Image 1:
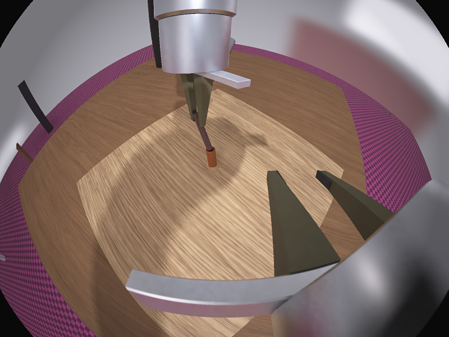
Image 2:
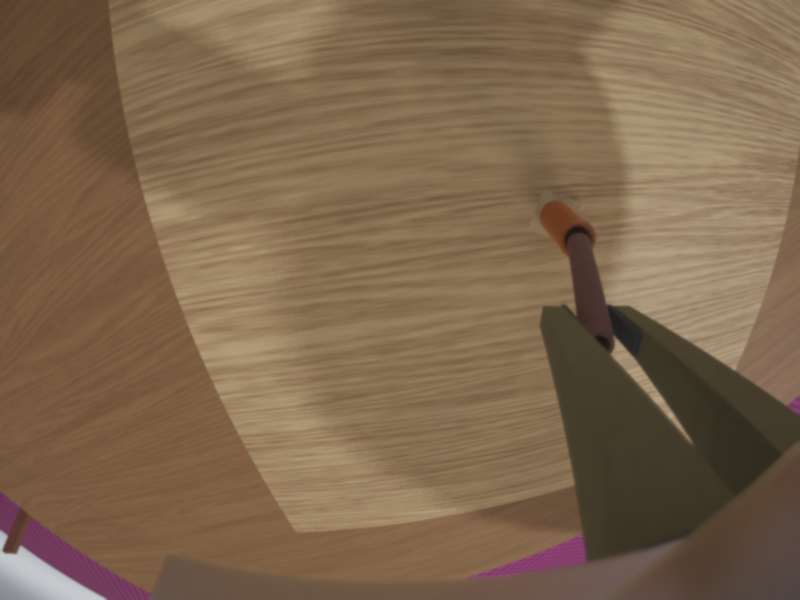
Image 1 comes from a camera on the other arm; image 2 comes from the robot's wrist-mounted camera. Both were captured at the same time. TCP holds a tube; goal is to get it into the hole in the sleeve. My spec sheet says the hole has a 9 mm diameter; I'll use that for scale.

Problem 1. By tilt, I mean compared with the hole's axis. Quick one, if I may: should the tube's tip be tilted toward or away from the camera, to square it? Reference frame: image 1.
Away
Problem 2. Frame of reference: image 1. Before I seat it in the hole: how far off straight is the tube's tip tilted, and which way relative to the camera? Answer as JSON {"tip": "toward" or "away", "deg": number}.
{"tip": "toward", "deg": 7}
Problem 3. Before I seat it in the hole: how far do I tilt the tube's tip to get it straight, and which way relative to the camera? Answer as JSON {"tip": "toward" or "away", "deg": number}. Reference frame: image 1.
{"tip": "away", "deg": 7}
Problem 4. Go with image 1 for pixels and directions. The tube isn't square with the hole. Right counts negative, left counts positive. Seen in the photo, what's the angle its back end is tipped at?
12°
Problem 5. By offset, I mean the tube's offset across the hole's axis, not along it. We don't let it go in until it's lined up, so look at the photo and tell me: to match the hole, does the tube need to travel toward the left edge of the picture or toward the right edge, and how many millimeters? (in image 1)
Toward the right edge, 0.9 mm
